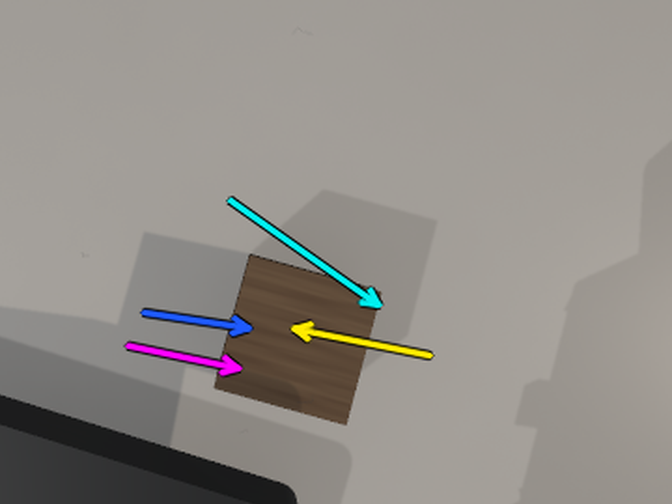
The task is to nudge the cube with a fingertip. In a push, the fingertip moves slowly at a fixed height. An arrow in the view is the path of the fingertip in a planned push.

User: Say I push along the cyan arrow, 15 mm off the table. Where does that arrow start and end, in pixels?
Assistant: From (230, 200) to (378, 304)

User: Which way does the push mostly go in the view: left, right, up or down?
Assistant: right

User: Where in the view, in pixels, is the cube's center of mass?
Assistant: (293, 331)

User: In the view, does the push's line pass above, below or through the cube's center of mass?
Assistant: Above it

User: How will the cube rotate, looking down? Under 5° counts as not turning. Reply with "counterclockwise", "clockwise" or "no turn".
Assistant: clockwise
